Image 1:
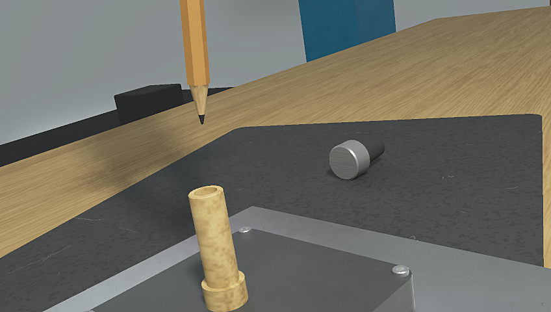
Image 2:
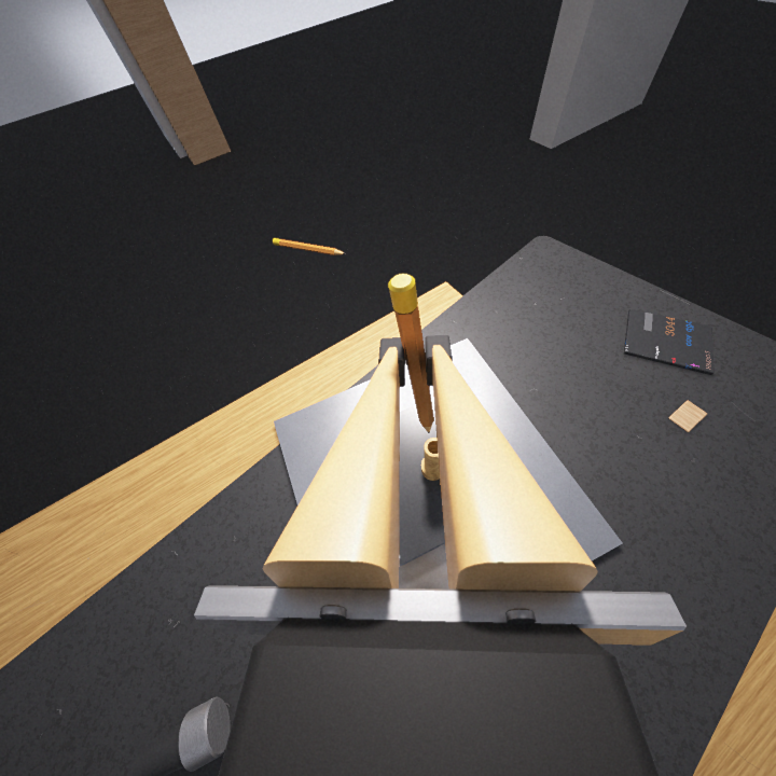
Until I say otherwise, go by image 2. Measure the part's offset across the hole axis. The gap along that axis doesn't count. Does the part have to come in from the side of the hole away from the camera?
No
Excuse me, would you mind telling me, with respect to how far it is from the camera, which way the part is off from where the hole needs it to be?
Too near the camera
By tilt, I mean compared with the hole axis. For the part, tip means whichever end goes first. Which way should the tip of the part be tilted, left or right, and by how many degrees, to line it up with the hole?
Left, 6 degrees
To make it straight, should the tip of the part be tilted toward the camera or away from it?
The tip should be tilted 3° away from the camera.
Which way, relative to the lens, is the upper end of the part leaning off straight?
Away from the lens
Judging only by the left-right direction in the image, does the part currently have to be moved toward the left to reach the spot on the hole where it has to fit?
No
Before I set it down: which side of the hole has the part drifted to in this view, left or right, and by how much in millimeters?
Left, 3.8 millimeters
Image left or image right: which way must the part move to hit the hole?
Image right
